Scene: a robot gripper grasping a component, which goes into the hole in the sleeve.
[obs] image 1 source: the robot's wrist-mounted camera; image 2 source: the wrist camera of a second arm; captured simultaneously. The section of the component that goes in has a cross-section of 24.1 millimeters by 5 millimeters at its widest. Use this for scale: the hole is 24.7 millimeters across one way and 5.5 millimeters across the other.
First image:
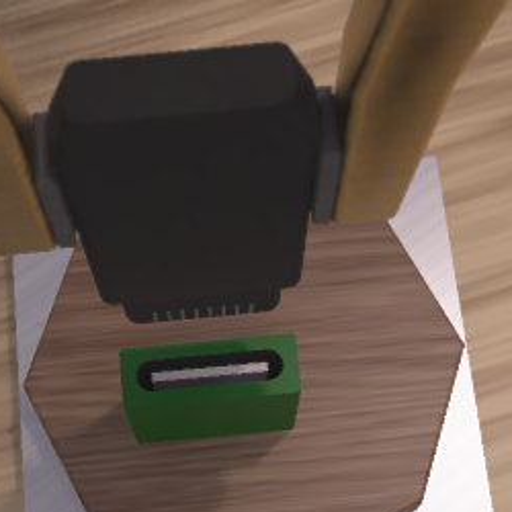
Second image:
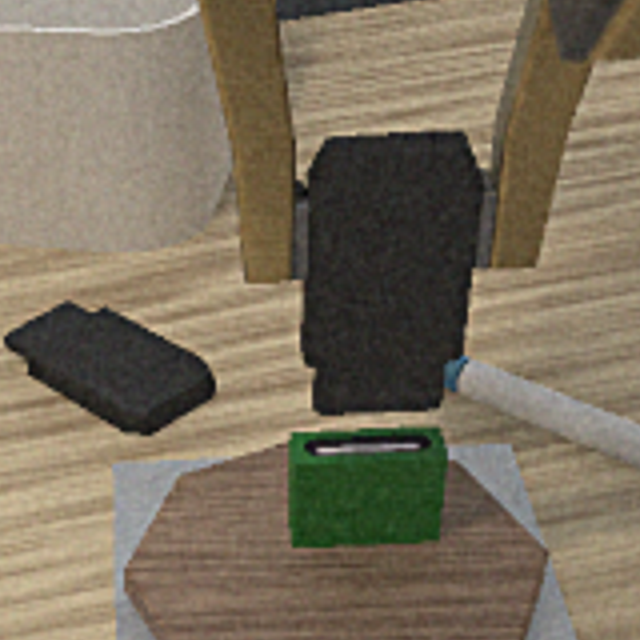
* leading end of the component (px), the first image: (202, 303)
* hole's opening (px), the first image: (209, 370)
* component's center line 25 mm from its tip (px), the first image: (194, 223)
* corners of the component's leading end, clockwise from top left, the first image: (124, 296), (277, 281), (280, 311), (127, 325)
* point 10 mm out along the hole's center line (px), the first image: (207, 348)
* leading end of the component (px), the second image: (376, 406)
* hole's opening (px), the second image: (367, 444)
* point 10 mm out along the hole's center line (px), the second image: (370, 403)
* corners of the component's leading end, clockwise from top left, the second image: (311, 401), (438, 395), (443, 411), (314, 417)
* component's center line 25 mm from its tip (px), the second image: (385, 291)
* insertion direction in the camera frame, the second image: [0.08, 0.76, 0.64]
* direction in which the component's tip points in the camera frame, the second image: [0.08, 0.76, 0.64]
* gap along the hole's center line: 13.5 mm
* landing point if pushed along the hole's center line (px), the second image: (372, 463)
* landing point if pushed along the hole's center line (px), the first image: (205, 337)
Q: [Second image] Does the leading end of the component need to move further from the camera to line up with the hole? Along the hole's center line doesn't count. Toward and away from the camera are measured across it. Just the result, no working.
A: yes
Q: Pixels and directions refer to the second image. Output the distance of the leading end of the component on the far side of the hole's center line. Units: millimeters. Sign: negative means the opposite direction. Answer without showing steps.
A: -5.8
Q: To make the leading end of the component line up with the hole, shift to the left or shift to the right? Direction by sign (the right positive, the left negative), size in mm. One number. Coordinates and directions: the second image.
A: -1.2
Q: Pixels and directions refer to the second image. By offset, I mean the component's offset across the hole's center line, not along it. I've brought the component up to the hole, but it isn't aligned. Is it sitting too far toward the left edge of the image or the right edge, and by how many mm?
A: The right edge, 1.2 mm
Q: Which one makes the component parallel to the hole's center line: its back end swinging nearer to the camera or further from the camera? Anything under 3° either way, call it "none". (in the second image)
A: none
